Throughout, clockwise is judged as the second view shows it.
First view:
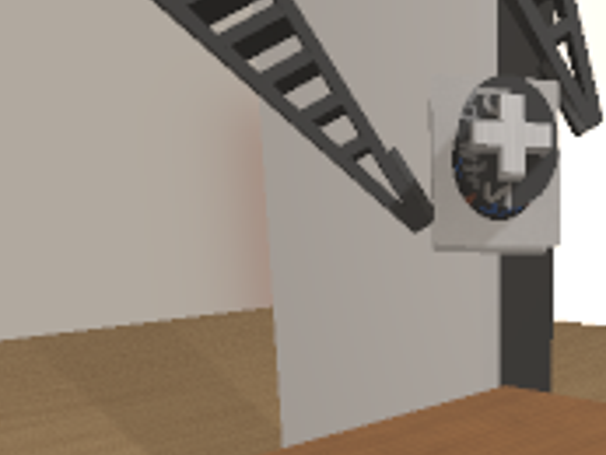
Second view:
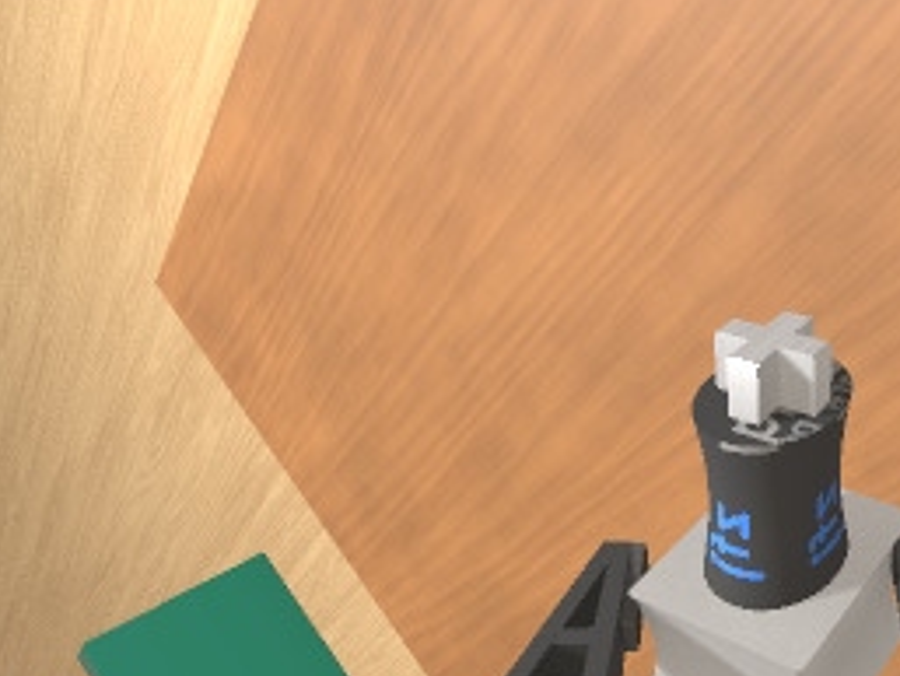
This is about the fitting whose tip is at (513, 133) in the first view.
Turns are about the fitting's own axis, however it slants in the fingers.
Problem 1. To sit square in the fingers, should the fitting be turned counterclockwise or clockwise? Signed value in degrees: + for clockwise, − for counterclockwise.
-31
